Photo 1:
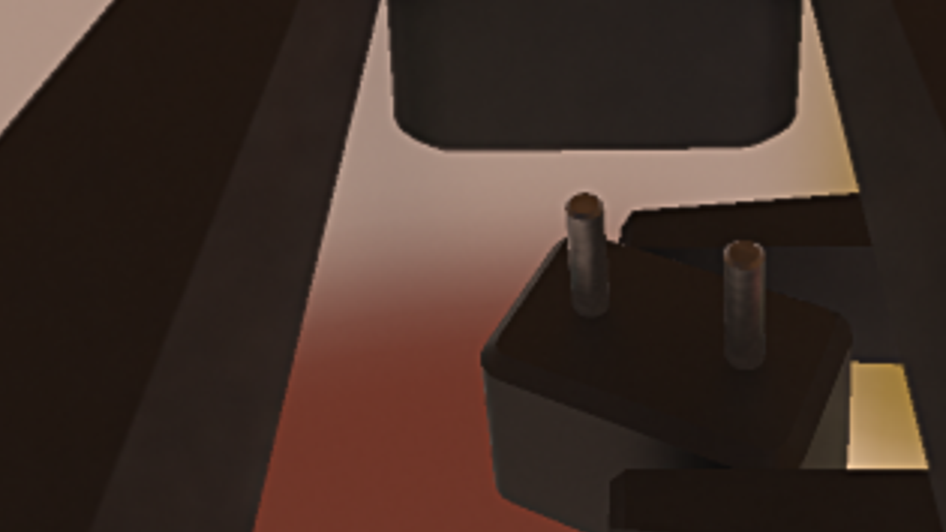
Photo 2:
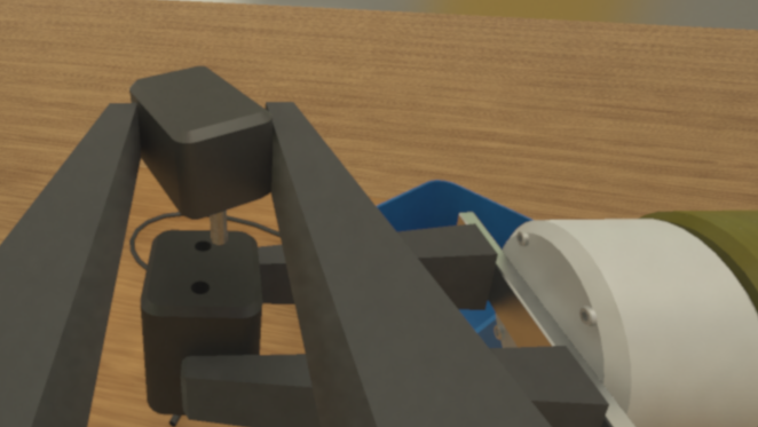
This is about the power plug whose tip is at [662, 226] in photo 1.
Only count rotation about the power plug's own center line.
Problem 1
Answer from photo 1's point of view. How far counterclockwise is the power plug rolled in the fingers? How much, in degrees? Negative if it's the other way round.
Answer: -24

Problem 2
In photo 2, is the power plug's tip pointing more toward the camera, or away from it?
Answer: Away
